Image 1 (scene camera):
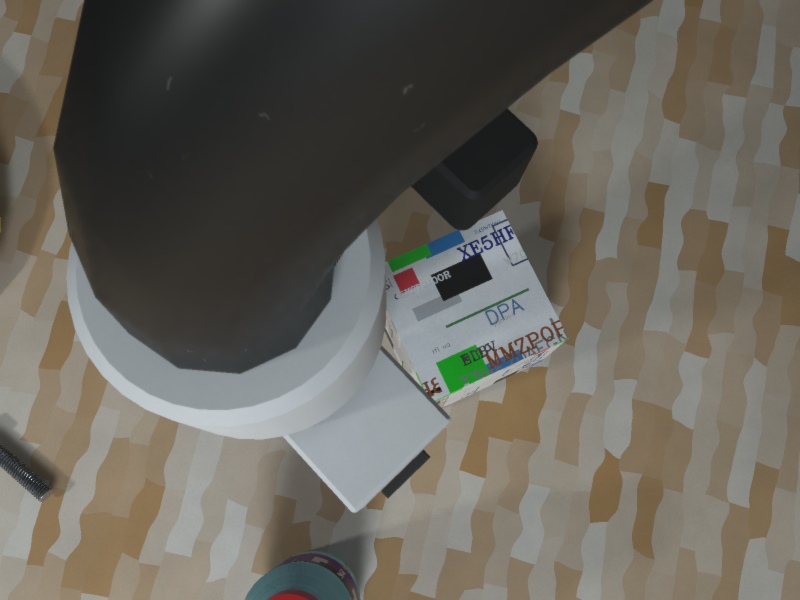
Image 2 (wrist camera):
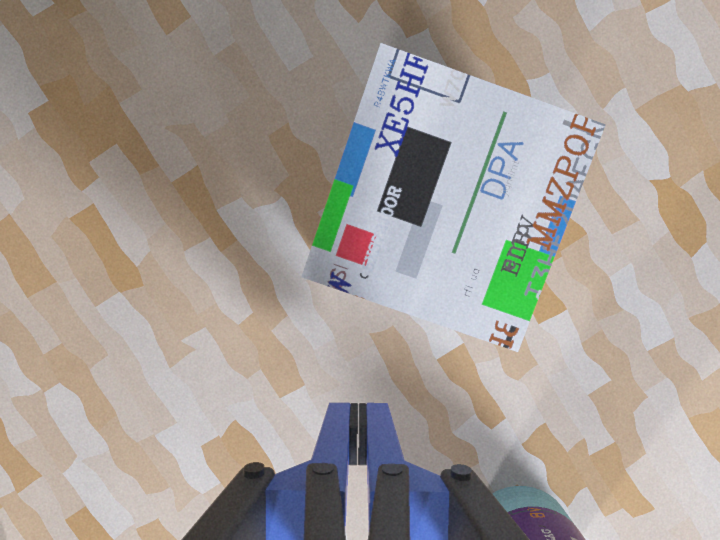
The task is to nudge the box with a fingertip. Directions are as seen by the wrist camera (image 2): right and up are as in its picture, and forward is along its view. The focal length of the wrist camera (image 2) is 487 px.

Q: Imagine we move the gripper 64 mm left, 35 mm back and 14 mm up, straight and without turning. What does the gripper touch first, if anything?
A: Nothing
